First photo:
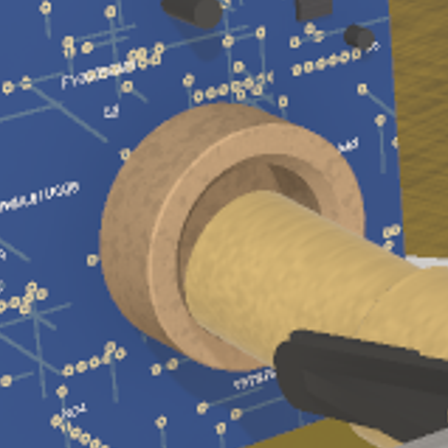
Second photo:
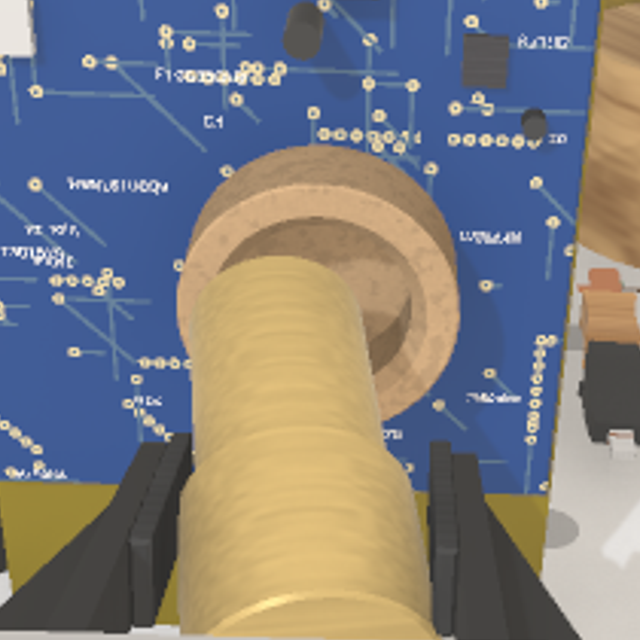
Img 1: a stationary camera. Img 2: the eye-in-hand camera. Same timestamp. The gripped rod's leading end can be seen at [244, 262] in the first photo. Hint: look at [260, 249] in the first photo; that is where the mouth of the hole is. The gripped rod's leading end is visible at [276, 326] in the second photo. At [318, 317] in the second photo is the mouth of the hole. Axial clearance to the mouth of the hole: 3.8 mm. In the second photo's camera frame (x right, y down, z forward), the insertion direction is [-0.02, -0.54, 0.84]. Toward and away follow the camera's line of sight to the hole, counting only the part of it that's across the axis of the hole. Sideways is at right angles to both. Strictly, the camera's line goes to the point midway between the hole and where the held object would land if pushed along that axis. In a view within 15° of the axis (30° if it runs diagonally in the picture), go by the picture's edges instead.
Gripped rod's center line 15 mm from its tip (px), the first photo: [318, 303]
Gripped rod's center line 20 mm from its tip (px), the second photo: [287, 432]
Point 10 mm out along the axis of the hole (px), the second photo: [314, 355]
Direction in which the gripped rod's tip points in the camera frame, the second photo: [-0.15, -0.66, 0.73]
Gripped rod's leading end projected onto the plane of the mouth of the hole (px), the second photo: [278, 312]
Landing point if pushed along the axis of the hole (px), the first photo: [229, 255]

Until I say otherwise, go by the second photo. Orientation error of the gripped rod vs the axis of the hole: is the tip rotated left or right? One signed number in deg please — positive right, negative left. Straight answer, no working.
-9

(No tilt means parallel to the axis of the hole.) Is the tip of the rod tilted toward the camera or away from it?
toward

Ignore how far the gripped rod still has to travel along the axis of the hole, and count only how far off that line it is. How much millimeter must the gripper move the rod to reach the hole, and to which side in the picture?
5.1 mm to the right

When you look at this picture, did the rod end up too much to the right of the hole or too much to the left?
left
